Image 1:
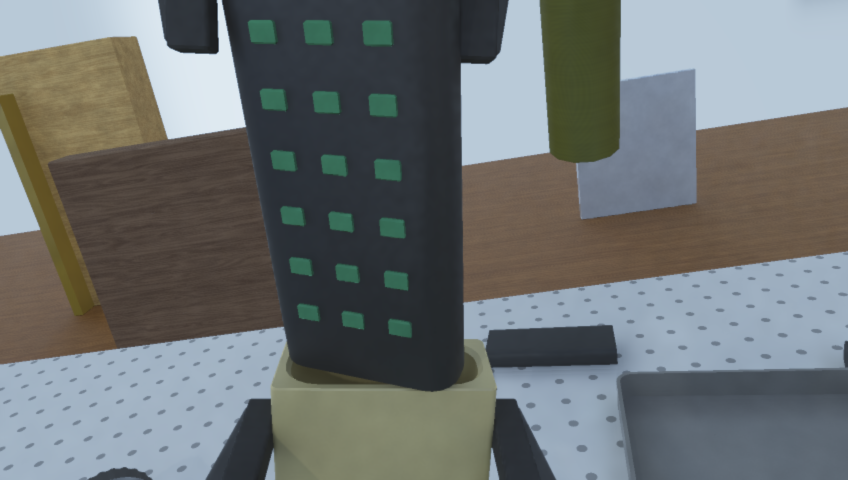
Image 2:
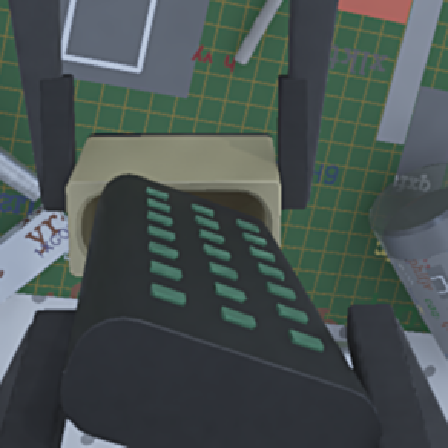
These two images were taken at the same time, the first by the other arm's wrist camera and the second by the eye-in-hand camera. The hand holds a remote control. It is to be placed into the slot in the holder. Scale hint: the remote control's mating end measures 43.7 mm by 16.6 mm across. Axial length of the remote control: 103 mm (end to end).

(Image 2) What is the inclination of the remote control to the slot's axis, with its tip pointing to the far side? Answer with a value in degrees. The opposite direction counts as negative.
10

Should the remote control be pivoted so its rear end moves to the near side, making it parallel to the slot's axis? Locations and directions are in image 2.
No
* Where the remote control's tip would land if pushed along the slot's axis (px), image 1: (375, 363)
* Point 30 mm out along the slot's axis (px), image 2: (168, 286)
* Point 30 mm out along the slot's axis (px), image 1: (387, 246)
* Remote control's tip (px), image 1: (375, 356)

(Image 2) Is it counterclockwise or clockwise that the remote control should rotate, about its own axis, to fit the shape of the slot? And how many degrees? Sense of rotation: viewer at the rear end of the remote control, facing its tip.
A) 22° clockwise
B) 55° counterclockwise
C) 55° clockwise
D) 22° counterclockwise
D
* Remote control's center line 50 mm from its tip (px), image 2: (198, 290)
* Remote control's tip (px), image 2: (184, 227)
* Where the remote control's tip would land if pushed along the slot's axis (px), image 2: (185, 224)

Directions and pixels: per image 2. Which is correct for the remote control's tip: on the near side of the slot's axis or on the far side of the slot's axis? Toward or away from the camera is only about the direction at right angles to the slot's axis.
Near side

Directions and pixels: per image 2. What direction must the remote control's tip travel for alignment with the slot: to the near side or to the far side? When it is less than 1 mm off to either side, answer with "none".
Far side
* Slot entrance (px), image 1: (385, 361)

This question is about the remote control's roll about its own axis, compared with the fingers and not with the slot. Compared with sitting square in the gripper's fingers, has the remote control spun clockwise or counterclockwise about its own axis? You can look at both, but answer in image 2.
Clockwise
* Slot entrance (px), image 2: (174, 229)
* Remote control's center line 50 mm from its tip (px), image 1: (355, 164)

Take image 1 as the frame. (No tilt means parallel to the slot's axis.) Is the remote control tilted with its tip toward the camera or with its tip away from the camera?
It's tilted 10° with its tip away from the camera.

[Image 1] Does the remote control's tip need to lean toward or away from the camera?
It needs to lean toward the camera.
